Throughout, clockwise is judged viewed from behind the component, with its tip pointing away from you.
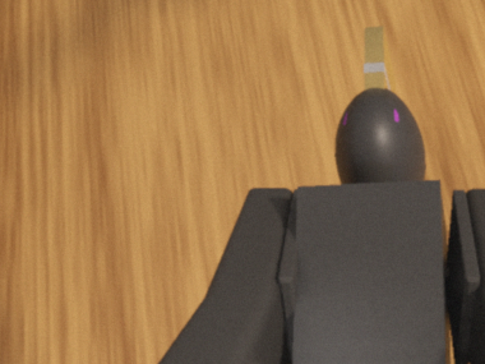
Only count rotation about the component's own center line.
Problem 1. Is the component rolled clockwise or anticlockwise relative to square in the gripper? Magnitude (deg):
anticlockwise, 8 degrees

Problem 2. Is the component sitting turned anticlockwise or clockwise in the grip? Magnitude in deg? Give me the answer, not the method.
anticlockwise, 8 degrees
